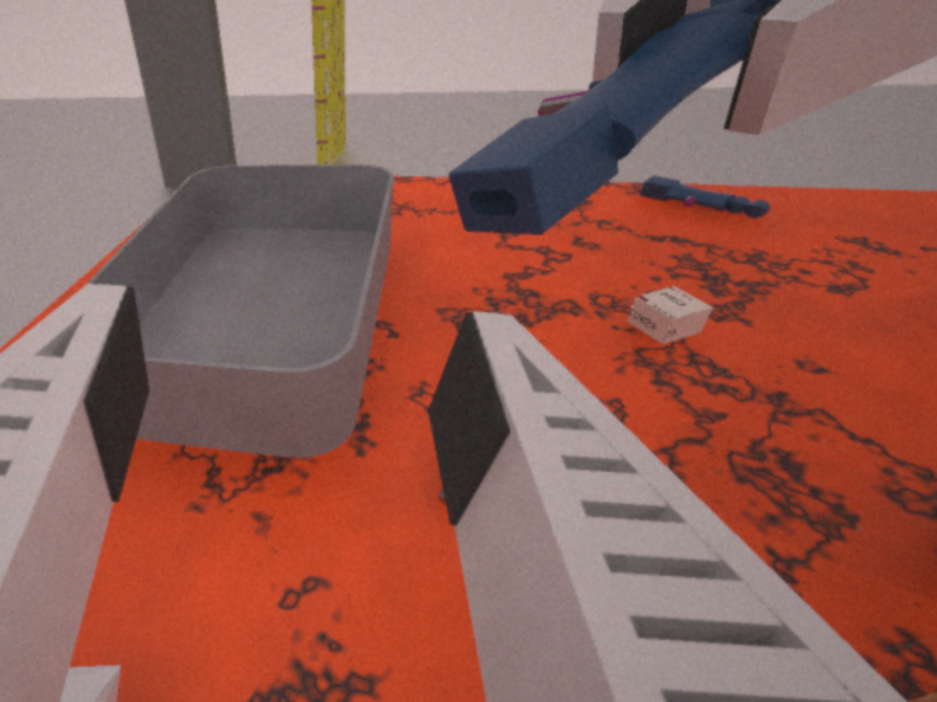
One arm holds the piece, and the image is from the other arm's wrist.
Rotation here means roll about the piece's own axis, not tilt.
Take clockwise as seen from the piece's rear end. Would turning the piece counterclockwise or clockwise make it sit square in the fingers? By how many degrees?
17 degrees counterclockwise

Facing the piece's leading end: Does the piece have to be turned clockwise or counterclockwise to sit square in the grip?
clockwise

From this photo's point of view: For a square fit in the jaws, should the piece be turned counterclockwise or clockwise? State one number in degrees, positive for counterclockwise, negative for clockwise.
-17

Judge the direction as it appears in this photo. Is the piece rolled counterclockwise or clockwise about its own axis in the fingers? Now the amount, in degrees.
17 degrees counterclockwise
